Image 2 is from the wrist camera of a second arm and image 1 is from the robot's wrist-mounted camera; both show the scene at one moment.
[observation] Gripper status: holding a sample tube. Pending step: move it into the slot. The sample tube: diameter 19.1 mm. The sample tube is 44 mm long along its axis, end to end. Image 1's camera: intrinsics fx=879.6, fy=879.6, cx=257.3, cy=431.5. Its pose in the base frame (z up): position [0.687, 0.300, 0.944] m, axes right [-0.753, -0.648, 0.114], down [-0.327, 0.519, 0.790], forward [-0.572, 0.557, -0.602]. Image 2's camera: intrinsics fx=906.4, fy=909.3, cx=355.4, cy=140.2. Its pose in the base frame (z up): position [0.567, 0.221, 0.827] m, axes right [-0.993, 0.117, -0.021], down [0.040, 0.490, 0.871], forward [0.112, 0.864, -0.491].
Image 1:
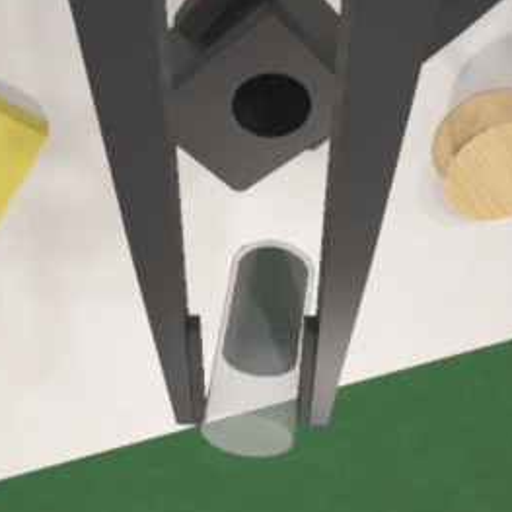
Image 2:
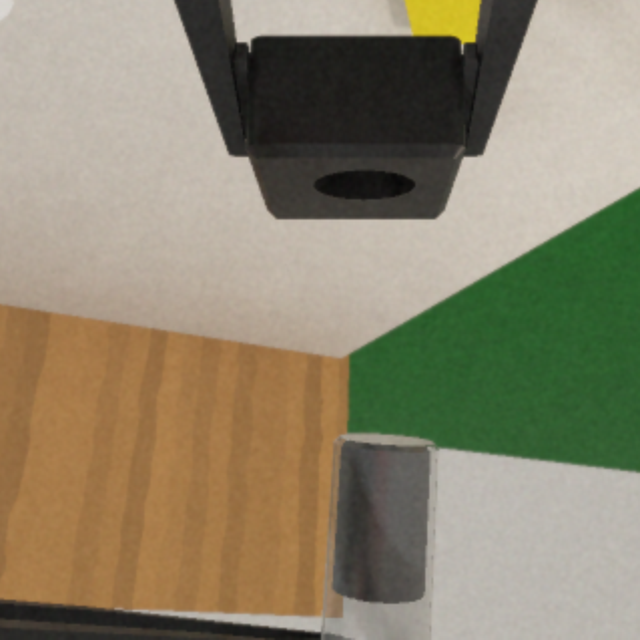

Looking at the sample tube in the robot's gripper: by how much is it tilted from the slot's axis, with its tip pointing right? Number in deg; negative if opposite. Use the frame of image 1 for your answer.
7.8
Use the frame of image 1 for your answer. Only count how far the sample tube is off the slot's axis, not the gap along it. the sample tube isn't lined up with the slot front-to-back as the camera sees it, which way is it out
back, away from the camera
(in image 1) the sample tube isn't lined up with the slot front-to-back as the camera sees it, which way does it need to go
forward, toward the camera
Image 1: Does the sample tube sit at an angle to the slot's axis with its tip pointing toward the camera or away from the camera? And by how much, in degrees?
toward, 2.0 deg
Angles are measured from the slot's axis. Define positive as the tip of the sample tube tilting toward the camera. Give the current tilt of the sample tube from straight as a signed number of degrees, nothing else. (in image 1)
2.0
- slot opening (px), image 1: (271, 106)
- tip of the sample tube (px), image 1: (274, 264)
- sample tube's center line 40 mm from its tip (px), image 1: (249, 417)
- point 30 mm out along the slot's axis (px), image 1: (272, 194)
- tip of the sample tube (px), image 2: (386, 439)
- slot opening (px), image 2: (364, 185)
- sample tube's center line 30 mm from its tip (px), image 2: (376, 620)
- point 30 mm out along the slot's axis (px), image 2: (364, 342)
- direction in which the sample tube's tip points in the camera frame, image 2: [0.06, -0.98, 0.21]
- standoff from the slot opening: 46.8 mm
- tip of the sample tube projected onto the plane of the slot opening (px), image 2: (383, 190)
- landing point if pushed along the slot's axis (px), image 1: (272, 122)
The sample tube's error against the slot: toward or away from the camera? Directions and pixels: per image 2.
Away
